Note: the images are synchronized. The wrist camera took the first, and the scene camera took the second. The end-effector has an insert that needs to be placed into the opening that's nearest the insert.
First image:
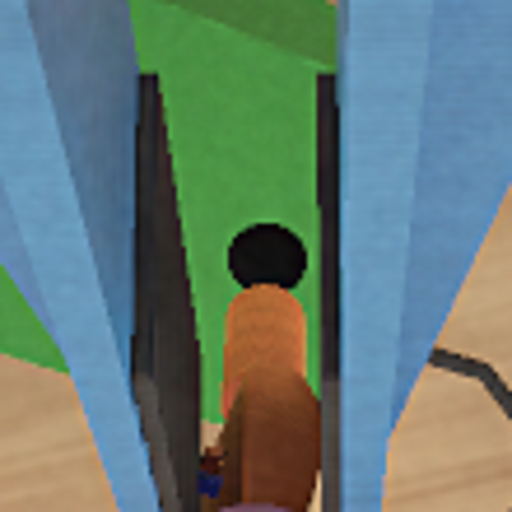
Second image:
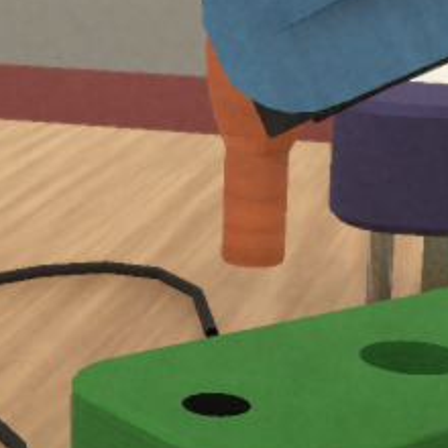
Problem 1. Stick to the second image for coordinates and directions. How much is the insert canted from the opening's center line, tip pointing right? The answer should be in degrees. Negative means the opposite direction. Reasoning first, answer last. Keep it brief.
Tip at (252, 259)
10 mm back along its center line: (255, 180)
If it were straight, that would be at (255, 180)
The difference has a component of 0.0 px right
At about 8.31 px/mm, that's 0.0 / 8.31 = 0.0 mm
Its back end leans asin(0.0 / 10) = 0° that way
Answer: 0

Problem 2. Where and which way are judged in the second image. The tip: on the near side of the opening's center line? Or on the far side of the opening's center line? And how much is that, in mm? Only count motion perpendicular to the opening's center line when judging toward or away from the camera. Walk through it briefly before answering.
The second image: tip at (252, 259), opening at (216, 404)
The first image: tip at (265, 318), opening at (267, 260)
Let g be the gap along the axis, d the offset away from the second image's camera, and s the offset to the right in the second image
s ≈ 3.8 mm
In the second image it looks 17.7 mm out along the axis: 0.94 g + 0.34 d = 17.7
In the first image it looks 0.0 mm across the axis (right is positive): -0.86 d - 0.51 s = 0.0
Solving: g = 19.6 mm, d = -2.3 mm
Answer: 2.3 mm to the near side

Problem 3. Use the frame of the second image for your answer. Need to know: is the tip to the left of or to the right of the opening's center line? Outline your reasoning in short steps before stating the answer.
Tip at (252, 259), opening at (216, 404)
Gap along the axis ≈ 19.7 mm
Pushed straight in, it lands at (246, 412)
Its miss has a component of 30.5 px right
Scale that way ≈ 7.99 px/mm
Offset = 30.5 / 7.99 = 3.8 mm
Answer: right
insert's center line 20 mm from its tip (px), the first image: (261, 433)
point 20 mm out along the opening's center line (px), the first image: (264, 358)
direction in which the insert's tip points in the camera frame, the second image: [-0.02, 0.98, 0.21]
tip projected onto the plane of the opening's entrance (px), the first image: (268, 222)

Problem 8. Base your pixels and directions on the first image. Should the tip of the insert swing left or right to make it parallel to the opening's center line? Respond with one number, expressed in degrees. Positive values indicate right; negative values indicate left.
0
